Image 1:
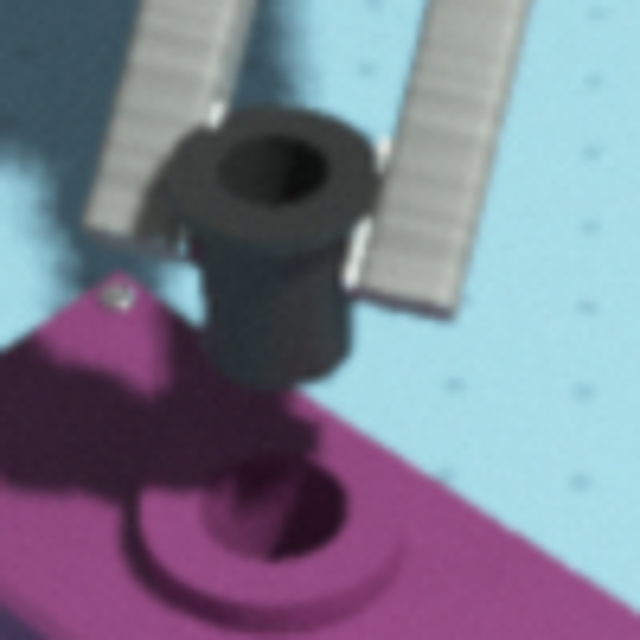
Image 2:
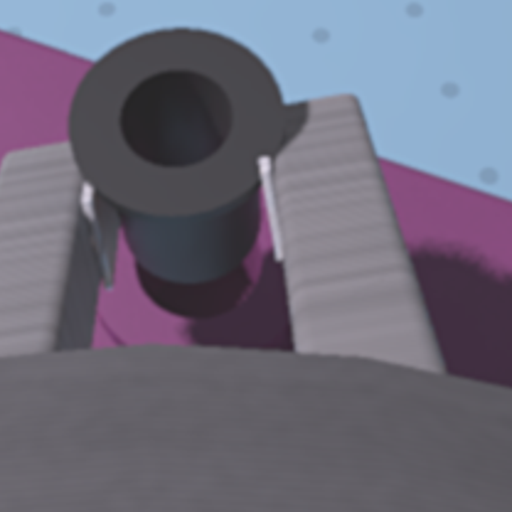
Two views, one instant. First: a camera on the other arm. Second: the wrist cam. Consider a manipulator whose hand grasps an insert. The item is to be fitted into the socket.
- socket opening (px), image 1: (274, 507)
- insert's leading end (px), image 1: (279, 338)
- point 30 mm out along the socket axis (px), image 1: (267, 313)
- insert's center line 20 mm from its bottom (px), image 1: (274, 201)
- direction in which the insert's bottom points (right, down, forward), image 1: [-0.02, 0.73, 0.68]
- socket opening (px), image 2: (198, 259)
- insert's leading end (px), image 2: (191, 217)
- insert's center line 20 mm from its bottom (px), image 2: (179, 137)
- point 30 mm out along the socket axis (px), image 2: (182, 156)
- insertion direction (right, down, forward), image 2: [0.06, 0.49, 0.87]
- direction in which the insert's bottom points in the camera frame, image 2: [0.06, 0.50, 0.87]
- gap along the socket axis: 22.4 mm
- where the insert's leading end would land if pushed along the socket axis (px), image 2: (202, 288)
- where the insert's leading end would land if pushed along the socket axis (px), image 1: (283, 480)

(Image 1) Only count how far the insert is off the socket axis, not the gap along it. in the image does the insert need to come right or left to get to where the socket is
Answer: left

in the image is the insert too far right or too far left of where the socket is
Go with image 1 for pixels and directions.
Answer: too far right

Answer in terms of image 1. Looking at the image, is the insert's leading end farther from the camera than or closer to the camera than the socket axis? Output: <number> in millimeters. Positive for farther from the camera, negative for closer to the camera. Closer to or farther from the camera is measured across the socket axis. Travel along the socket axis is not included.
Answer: 4.3

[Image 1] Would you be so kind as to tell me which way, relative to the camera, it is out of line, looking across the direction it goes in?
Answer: Away from the camera
